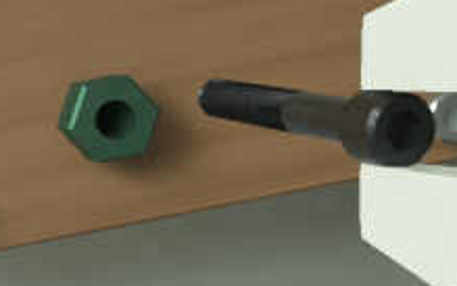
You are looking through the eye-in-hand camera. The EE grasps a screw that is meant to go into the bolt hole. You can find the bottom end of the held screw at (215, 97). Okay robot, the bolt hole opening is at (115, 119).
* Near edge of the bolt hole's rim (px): (95, 116)
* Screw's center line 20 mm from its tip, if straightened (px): (312, 108)
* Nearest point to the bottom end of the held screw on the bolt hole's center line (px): (213, 138)
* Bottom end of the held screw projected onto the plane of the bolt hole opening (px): (117, 87)
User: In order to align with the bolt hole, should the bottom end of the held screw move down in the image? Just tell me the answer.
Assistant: Yes
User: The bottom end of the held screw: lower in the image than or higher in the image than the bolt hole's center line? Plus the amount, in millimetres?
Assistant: Higher, 4 mm
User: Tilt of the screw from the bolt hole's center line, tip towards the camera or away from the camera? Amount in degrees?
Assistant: Towards, 13°
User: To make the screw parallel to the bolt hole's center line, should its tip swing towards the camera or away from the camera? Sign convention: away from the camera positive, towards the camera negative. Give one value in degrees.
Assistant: 13
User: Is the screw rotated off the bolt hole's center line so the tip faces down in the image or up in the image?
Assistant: Up
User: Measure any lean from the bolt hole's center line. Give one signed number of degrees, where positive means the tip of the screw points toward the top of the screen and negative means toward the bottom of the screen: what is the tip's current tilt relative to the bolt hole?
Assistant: 2
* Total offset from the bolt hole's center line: 4 mm
